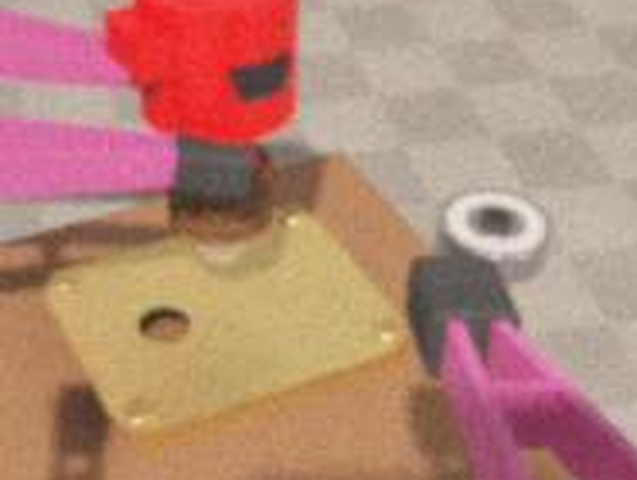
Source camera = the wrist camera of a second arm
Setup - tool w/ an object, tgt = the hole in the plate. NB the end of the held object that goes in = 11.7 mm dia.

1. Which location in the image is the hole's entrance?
(164, 324)
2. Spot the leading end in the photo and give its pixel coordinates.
(221, 253)
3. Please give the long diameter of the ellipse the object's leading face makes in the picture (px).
36 px
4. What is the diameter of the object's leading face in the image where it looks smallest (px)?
21 px
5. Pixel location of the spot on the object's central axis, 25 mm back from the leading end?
(219, 156)
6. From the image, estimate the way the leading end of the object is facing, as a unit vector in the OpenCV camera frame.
[0.04, 0.80, 0.60]
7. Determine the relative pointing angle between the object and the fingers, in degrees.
78 degrees
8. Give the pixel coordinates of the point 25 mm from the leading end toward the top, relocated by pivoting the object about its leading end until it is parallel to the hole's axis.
(223, 162)
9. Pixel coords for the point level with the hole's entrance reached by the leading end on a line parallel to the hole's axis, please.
(219, 305)
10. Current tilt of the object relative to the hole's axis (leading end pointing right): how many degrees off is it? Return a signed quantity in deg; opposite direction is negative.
2
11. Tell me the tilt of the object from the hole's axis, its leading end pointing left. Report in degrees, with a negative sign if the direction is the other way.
-2
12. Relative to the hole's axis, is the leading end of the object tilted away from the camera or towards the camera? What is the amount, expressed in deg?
towards, 5 degrees
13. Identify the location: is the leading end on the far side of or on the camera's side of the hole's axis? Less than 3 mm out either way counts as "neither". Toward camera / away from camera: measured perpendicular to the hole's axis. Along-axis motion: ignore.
far side
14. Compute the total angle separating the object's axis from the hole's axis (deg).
5 degrees
